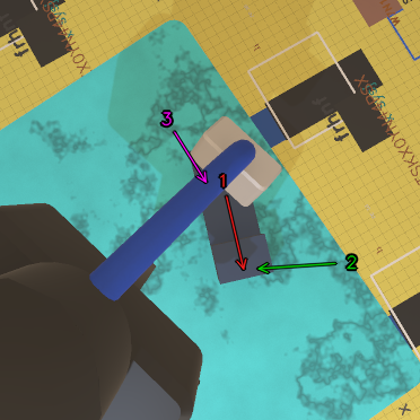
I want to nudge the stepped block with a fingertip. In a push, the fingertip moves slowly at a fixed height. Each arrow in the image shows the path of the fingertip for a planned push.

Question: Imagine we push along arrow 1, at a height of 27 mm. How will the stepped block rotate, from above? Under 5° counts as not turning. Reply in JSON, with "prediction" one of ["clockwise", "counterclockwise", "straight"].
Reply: {"prediction": "straight"}
